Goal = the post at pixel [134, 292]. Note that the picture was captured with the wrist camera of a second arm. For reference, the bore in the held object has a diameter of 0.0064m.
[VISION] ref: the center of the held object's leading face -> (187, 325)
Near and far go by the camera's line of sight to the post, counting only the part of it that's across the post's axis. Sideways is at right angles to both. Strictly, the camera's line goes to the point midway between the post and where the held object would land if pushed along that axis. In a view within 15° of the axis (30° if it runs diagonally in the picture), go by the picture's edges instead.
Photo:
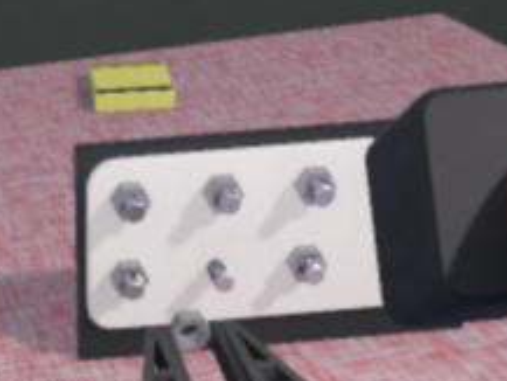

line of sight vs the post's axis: 31°
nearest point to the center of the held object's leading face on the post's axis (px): (150, 338)
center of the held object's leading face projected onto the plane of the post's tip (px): (168, 279)
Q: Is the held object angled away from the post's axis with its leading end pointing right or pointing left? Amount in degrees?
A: Unclear from this view: somewhere between 10° left and 19° right. A closer look or another angle would help.
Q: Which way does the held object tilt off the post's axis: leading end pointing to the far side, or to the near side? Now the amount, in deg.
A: Hard to tell from this view: somewhere between 16° to the near side and 12° to the far side. I'd look again from closer, or from another side.
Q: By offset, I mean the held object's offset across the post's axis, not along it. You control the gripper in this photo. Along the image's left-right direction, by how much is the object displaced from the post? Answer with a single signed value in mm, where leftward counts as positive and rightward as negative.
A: -10 mm
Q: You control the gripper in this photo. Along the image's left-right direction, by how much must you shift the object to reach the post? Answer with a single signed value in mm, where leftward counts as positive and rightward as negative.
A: +10 mm
